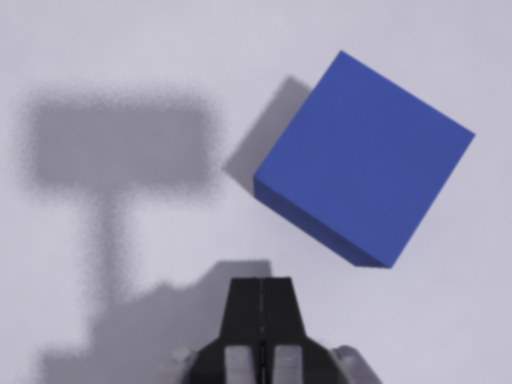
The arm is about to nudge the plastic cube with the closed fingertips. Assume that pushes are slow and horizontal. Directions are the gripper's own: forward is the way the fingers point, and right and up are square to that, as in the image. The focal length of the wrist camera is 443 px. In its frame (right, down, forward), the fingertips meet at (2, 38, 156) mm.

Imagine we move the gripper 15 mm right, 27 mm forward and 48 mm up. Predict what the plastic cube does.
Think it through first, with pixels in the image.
The push goes from (261, 299) to (299, 146).
In the image, it goes mostly up.
The center of mass is at (348, 171).
The push's line passes left of the center of mass.
Pushing up, left of the center of mass, turns it clockwise.
Answer: It slides, and turns clockwise by about 40° (seen from above).
